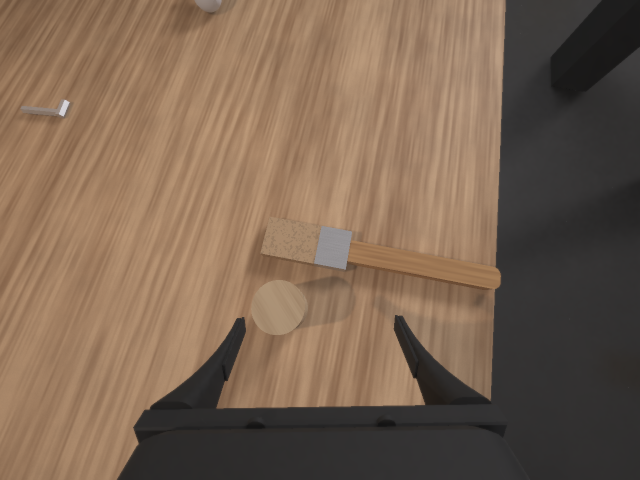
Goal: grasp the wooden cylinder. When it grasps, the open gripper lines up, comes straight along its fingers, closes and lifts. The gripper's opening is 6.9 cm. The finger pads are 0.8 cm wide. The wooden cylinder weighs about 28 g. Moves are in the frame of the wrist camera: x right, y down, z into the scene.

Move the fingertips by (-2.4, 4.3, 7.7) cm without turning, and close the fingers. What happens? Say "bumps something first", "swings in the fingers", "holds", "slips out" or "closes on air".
closes on air

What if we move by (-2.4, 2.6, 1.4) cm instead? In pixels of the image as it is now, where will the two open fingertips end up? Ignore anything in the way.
(206, 366) and (340, 364)

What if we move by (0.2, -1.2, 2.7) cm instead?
(261, 288) and (383, 286)
